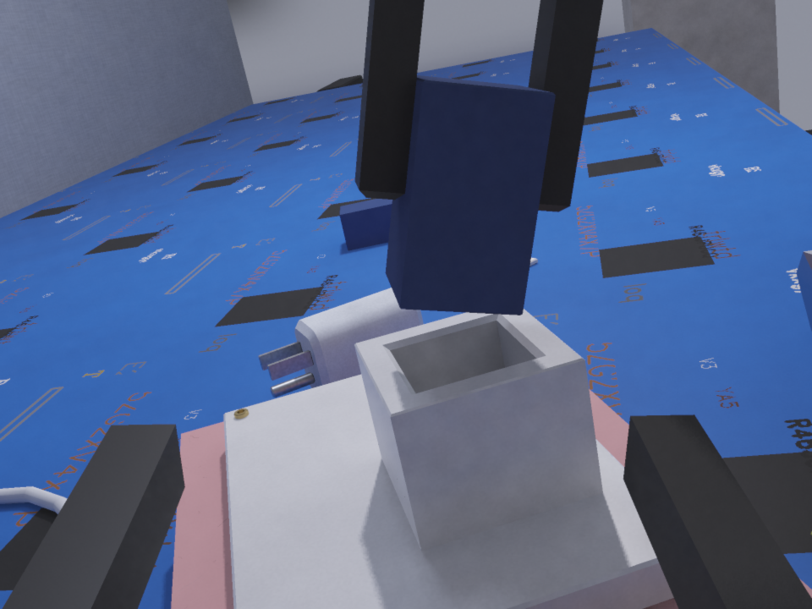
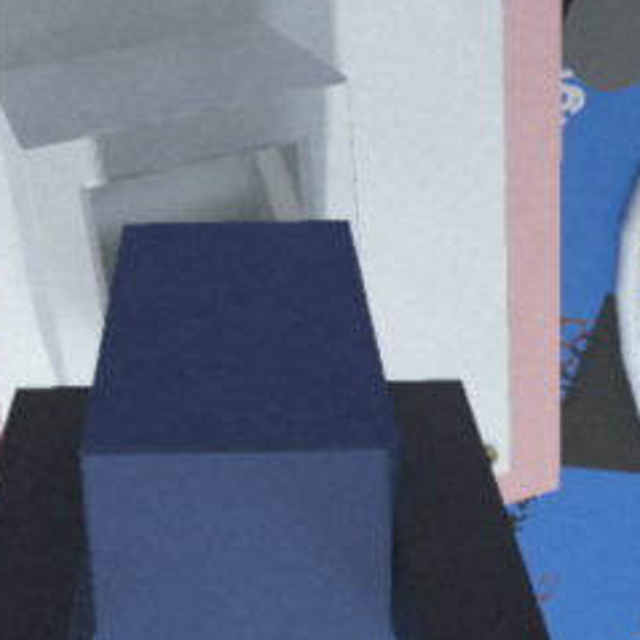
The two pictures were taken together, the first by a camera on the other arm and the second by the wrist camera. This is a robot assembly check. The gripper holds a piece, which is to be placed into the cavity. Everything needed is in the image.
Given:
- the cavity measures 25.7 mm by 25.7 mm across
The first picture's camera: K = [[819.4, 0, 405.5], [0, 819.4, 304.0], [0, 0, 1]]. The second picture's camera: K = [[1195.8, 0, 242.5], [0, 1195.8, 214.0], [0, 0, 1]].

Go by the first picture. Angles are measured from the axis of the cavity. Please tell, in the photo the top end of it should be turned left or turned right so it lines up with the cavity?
left
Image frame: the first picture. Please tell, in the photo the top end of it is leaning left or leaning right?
right
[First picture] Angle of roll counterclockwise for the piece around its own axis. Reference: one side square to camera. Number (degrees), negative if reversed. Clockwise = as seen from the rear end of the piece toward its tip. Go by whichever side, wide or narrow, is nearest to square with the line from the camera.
13
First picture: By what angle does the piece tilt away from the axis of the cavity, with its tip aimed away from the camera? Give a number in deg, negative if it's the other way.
-3
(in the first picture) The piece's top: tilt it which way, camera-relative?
Toward the camera.
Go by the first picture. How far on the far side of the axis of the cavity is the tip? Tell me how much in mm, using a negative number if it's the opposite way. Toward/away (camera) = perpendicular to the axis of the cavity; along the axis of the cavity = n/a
1.3
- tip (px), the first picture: [449, 294]
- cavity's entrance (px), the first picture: [459, 350]
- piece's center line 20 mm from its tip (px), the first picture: [461, 199]
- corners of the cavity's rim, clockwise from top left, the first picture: [388, 345], [495, 315], [538, 355], [416, 390]
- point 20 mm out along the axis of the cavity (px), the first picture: [442, 262]
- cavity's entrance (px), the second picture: [210, 265]
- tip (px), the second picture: [238, 319]
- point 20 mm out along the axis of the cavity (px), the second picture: [263, 340]
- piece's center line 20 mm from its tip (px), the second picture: [239, 417]
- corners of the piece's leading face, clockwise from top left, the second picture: [123, 221], [349, 218], [344, 409], [134, 413]
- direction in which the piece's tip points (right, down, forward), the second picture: [-0.01, -0.40, 0.92]
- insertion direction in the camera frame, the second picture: [-0.31, -0.37, 0.88]
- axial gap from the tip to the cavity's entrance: 12.3 mm
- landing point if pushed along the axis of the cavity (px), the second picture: [207, 274]
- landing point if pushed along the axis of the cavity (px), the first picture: [460, 347]
